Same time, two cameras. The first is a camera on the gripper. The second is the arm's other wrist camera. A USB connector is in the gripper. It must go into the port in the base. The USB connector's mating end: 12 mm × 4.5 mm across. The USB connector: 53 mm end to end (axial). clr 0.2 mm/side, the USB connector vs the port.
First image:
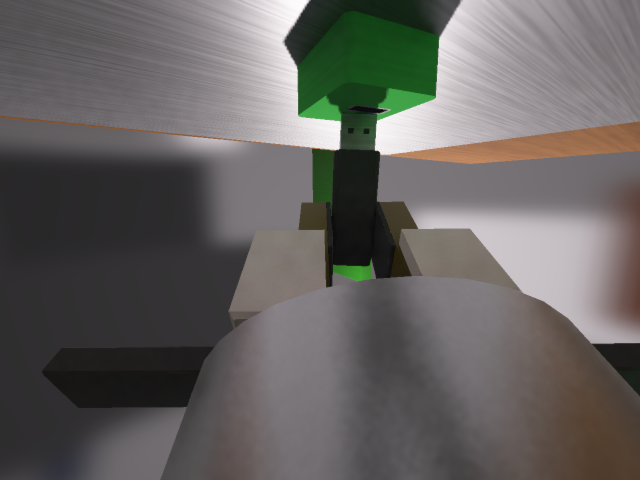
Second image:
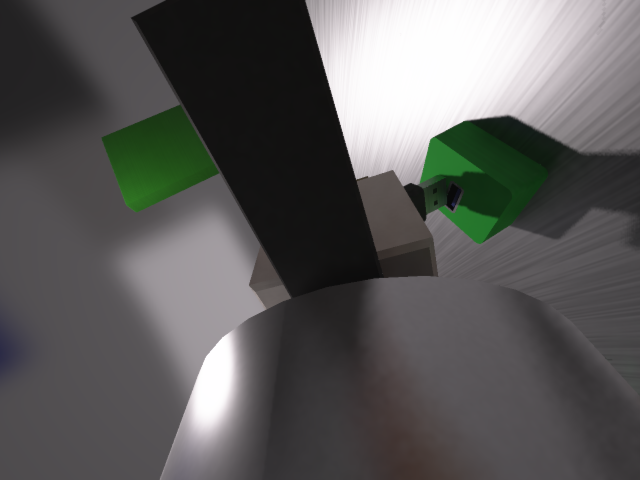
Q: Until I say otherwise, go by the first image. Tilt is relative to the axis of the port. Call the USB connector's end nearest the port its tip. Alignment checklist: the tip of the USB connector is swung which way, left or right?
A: right
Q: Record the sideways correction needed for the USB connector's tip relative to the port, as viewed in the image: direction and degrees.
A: Left, 3°
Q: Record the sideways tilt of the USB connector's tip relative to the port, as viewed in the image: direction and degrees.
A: Right, 3°
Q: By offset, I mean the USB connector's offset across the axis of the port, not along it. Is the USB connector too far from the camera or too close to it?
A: Too far from the camera, by 4 mm.
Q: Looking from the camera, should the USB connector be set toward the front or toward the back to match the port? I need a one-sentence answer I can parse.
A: It should be set toward the front.
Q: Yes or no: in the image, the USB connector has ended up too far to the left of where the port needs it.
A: Yes
